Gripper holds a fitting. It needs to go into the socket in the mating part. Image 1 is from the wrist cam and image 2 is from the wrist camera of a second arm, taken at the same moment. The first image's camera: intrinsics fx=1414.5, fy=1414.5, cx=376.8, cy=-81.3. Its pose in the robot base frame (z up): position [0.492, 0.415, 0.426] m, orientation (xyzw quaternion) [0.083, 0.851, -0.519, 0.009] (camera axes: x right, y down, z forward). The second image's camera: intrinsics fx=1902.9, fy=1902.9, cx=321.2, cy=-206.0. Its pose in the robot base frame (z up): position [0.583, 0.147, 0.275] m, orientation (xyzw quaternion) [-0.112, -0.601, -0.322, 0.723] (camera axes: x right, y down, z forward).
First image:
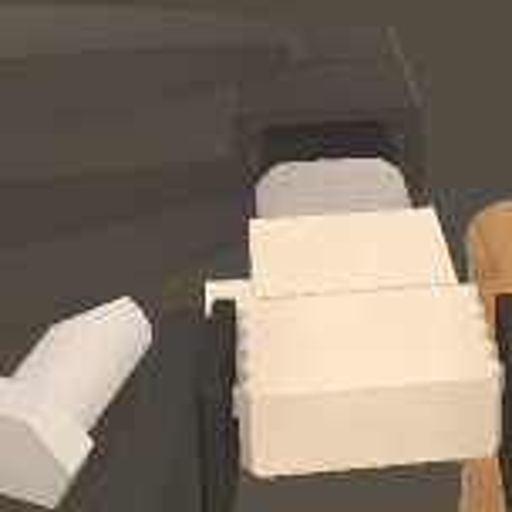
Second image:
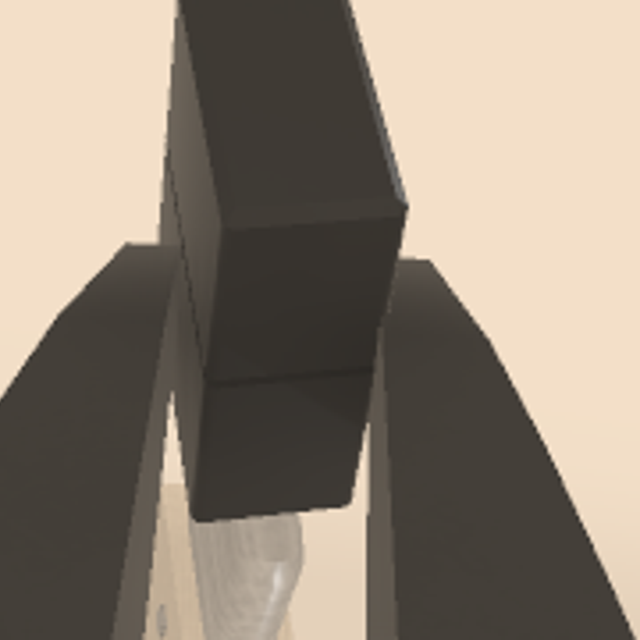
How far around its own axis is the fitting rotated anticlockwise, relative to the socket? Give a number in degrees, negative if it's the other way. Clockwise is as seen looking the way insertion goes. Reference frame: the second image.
0
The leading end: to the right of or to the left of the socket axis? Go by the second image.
Right
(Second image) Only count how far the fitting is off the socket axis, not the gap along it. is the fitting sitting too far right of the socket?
yes
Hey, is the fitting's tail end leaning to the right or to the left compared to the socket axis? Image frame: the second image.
Left
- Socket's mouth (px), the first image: (328,155)
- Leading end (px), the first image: (328,180)
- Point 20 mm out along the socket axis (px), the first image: (341,225)
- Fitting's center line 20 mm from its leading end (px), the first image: (346,275)
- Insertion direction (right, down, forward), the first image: [-0.10, -0.23, 0.97]
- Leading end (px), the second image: (262,479)
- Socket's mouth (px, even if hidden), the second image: (248,385)
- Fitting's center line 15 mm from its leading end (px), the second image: (230,576)
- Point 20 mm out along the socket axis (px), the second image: (230,527)
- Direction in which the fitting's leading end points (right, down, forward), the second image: [0.20, -0.78, -0.59]
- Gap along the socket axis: 12.0 mm
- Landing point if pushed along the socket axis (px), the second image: (274,391)
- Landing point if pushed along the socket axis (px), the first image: (321,140)
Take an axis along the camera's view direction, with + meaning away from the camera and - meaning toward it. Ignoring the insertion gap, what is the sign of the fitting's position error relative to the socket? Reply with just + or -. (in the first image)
-
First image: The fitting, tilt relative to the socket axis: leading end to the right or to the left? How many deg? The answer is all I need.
0°
